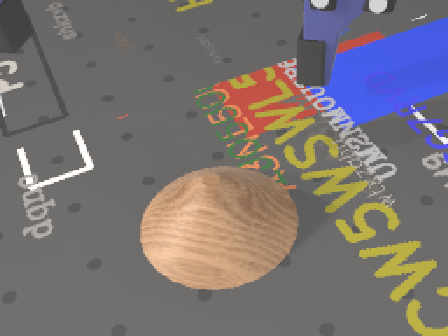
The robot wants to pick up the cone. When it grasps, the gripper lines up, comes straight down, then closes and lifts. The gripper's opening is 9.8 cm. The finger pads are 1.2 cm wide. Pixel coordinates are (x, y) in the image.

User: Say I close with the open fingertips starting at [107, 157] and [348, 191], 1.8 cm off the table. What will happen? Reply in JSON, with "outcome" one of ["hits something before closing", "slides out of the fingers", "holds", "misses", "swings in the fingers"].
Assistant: {"outcome": "slides out of the fingers"}
